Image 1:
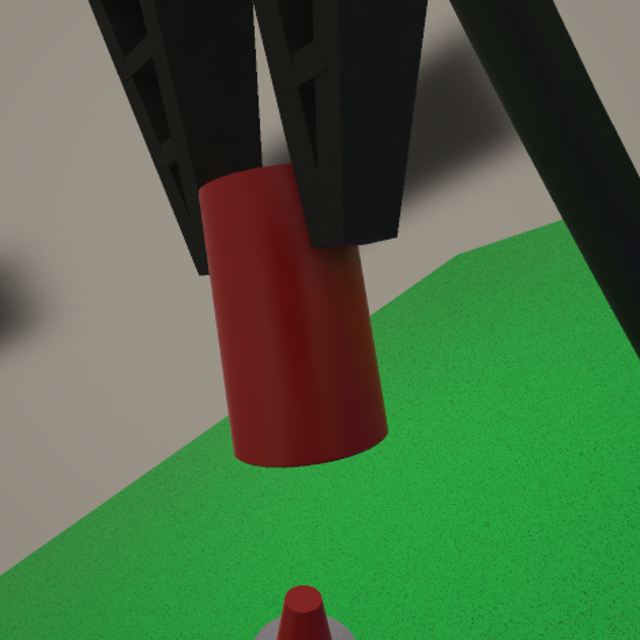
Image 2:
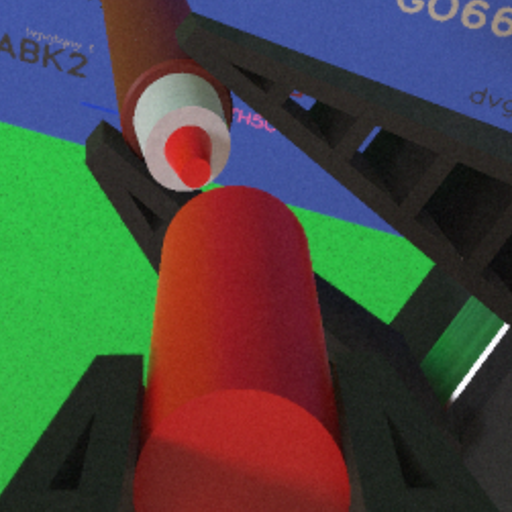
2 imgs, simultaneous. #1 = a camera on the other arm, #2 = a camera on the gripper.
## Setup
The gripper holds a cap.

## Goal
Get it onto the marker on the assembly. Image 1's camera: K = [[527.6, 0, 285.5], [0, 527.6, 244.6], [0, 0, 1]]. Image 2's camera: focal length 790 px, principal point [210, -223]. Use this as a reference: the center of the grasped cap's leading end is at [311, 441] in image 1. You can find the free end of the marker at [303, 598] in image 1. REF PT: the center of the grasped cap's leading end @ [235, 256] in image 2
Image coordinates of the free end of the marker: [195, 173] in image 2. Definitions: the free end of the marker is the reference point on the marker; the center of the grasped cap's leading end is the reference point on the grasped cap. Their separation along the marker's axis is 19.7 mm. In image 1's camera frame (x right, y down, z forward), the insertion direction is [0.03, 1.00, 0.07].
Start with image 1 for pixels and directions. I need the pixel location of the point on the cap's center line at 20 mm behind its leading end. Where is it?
[285, 269]

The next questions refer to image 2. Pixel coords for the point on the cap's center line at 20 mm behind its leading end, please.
[238, 390]

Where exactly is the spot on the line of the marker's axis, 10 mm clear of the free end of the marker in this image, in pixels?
[208, 214]

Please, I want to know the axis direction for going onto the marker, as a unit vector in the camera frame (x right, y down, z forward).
[-0.19, -0.05, 0.98]

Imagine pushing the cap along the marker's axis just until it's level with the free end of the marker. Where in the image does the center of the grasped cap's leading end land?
[206, 169]

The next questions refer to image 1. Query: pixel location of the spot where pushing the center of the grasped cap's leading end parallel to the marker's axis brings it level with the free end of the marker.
[315, 603]

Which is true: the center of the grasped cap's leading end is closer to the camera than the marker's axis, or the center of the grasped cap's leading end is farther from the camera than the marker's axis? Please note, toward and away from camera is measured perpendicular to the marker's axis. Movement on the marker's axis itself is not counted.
Closer

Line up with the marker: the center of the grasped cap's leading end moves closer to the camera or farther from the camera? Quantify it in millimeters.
0.8 mm farther

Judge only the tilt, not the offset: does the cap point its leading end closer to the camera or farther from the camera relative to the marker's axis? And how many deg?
9° closer
